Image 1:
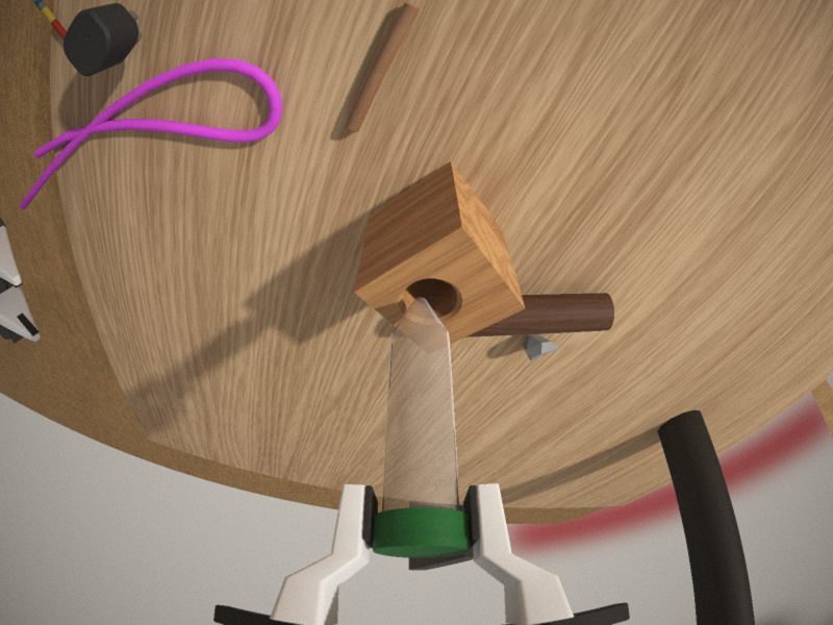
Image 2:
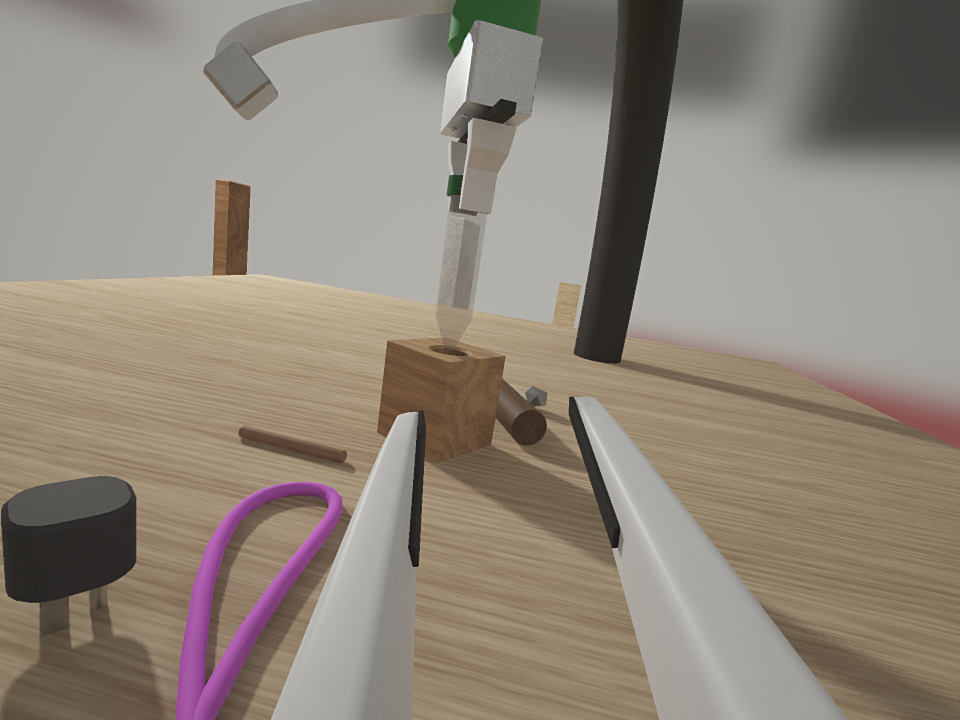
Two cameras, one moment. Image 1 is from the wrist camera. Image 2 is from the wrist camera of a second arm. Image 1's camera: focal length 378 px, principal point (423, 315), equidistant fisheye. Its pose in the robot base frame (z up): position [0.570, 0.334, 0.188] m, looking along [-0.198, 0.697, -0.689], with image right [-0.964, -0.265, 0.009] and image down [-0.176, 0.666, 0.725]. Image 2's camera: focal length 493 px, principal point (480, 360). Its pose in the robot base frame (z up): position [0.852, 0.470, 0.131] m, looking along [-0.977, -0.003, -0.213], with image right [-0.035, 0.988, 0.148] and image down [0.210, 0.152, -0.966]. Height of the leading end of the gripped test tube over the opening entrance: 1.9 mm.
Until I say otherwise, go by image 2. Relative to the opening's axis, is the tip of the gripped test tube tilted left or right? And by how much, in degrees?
0 degrees
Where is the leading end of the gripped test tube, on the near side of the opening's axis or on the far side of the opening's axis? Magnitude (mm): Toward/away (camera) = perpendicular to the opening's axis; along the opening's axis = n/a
near side, 5.1 mm
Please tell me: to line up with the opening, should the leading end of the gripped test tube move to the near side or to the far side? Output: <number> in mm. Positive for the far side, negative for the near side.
5.1
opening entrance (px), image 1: (430, 302)
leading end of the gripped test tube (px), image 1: (419, 302)
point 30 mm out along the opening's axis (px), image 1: (431, 355)
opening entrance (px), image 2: (450, 350)
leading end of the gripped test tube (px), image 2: (448, 348)
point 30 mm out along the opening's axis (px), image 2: (456, 305)
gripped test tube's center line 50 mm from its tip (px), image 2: (459, 271)
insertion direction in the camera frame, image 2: [-0.15, 0.97, 0.21]
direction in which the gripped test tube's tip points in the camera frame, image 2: [-0.15, 0.97, 0.21]
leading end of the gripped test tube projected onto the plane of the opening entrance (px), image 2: (448, 351)
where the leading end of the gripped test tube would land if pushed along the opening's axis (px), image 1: (419, 299)
